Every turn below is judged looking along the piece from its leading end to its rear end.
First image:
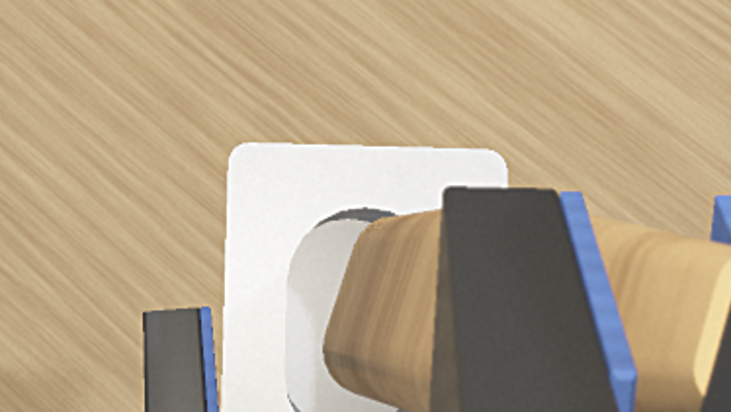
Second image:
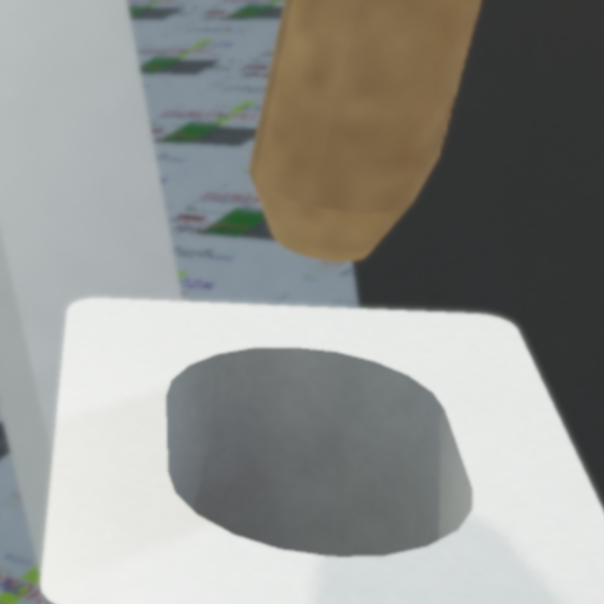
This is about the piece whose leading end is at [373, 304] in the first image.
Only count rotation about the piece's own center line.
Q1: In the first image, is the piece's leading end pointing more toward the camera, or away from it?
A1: Away
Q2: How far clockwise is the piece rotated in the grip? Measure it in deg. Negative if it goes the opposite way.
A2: -18
